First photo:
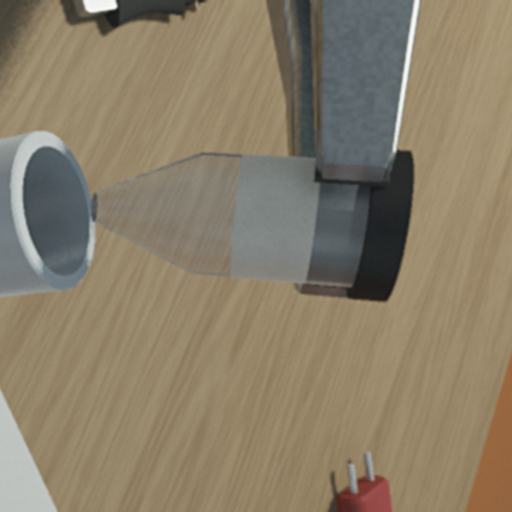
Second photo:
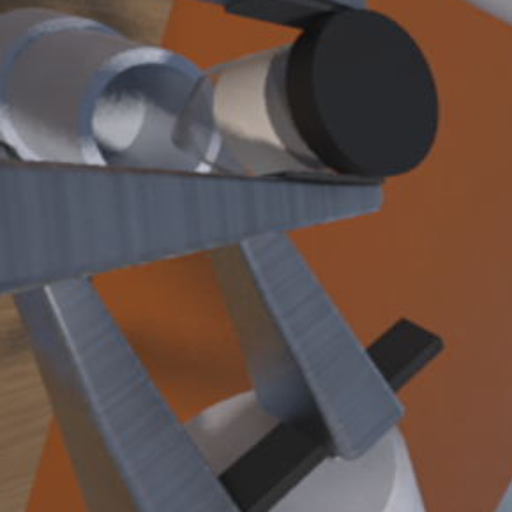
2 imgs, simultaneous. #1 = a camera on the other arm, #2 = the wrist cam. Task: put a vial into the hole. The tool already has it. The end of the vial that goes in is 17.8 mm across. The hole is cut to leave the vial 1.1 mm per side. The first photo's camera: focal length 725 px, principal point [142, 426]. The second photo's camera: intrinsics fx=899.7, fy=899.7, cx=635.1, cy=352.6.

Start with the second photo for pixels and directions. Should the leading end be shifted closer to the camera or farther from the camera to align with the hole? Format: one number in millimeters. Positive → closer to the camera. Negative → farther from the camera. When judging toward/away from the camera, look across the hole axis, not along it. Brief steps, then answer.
The second photo: leading end at [183, 137], hole at [156, 126]
The first photo: leading end at [94, 207], hole at [58, 212]
Let g be the gap along the axis, d the offset away from the second photo's camera, and s the offset downward in the second photo
s ≈ 0.2 mm
In the second photo it looks 4.1 mm out along the axis: 0.54 g + 0.84 d = 4.1
In the first photo it looks 5.6 mm out along the axis: 0.86 g - 0.44 d - 0.26 s = 5.6
Solving: g = 6.8 mm, d = 0.5 mm
Answer: +0.5
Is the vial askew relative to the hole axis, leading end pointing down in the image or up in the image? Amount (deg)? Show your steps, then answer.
Leading end at [183, 137]
30 mm back along its center line: [306, 110]
If it were straight, that would be at [311, 180]
The difference has a component of 64.7 px up in the image
At about 7.1 px/mm, that's 64.7 / 7.1 = 9.1 mm
Its tail end leans asin(9.1 / 30) = 18° that way, so its leading end points down in the image
Answer: down, 18°
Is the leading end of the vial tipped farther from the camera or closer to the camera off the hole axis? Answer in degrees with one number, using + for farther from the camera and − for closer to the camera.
+6
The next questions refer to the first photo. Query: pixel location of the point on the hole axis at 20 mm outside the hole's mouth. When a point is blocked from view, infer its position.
[174, 193]
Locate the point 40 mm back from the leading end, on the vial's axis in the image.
[360, 226]
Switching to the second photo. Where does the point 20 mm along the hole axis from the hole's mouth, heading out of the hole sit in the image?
[234, 153]
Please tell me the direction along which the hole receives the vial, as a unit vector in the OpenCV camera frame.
[-0.83, -0.31, 0.45]
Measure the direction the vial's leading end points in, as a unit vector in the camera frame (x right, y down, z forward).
[-0.84, 0.00, 0.54]
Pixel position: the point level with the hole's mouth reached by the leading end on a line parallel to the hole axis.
[158, 128]
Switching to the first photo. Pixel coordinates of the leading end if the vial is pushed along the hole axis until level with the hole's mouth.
[57, 212]
